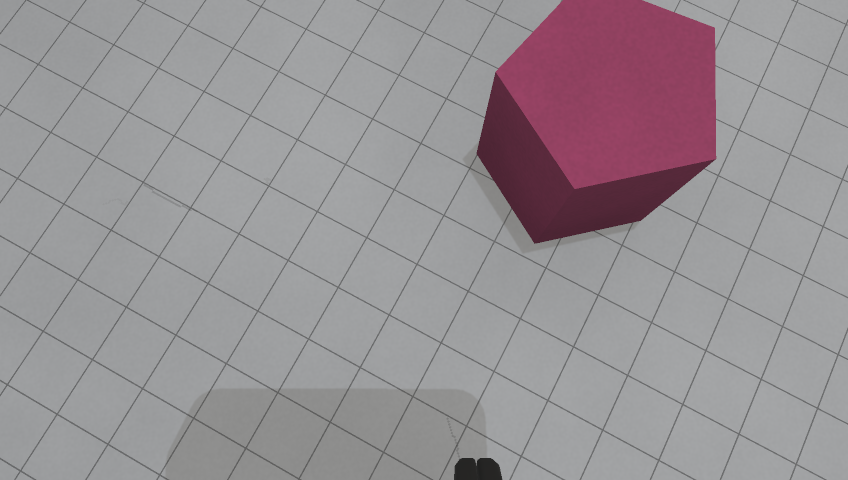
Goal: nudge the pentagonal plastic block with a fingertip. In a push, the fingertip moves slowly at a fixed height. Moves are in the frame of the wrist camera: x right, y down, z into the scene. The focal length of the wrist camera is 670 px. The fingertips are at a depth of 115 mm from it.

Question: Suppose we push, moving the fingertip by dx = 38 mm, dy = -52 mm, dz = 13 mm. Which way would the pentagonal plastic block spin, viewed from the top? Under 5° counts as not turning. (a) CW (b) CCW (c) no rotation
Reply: b

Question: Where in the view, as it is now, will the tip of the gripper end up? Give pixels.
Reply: (669, 171)

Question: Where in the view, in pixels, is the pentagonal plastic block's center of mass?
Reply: (588, 128)

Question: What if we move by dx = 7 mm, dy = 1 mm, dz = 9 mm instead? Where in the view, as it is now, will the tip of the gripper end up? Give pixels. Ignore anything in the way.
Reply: (509, 460)

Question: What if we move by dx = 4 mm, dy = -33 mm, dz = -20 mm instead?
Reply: (513, 287)

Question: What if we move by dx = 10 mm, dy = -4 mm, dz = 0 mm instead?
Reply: (533, 446)

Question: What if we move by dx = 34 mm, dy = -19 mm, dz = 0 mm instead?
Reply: (671, 356)
